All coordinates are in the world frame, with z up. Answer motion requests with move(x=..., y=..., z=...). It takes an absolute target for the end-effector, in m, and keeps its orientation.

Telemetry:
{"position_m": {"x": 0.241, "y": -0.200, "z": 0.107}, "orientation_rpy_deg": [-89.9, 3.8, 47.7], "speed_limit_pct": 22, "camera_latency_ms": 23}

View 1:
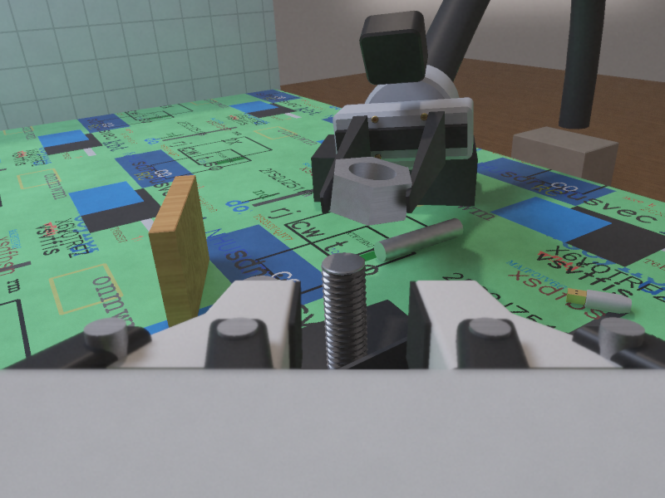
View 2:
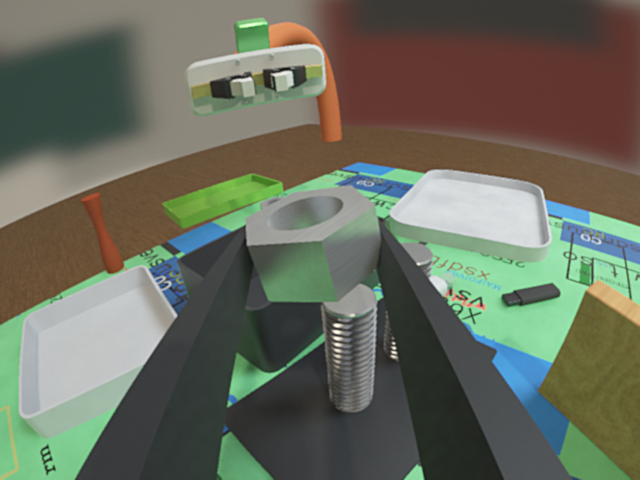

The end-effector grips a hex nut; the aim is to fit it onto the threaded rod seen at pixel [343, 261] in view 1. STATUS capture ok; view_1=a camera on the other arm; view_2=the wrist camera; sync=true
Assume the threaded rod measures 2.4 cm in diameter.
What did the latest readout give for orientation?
[-89.9, 3.8, 47.7]
